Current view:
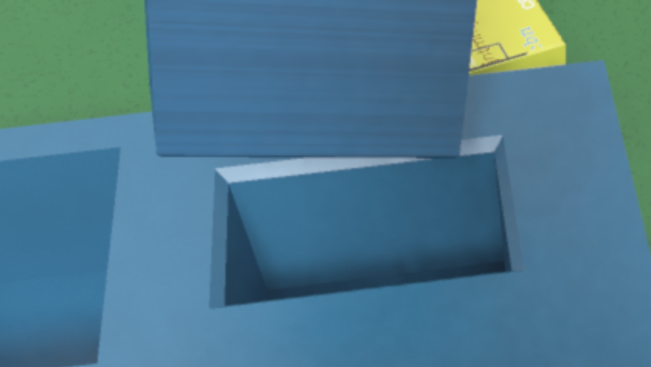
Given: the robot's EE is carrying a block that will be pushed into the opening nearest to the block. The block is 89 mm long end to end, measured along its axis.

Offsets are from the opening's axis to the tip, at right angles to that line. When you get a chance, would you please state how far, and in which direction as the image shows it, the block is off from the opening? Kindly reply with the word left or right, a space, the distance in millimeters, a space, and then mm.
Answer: left 6.0 mm
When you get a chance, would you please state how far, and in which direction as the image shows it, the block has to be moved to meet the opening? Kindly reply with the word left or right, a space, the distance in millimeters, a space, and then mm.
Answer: right 6.0 mm
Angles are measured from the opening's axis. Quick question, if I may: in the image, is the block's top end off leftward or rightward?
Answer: It is off 15.2° rightward.
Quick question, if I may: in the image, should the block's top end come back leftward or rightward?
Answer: It should come back 15.2° leftward.
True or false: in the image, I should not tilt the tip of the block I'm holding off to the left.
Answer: True
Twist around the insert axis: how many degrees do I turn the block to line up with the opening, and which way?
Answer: 8.8°, clockwise
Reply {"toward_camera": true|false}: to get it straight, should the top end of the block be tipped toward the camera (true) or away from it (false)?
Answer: {"toward_camera": true}
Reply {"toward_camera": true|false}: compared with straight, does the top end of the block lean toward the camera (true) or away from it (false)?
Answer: {"toward_camera": false}
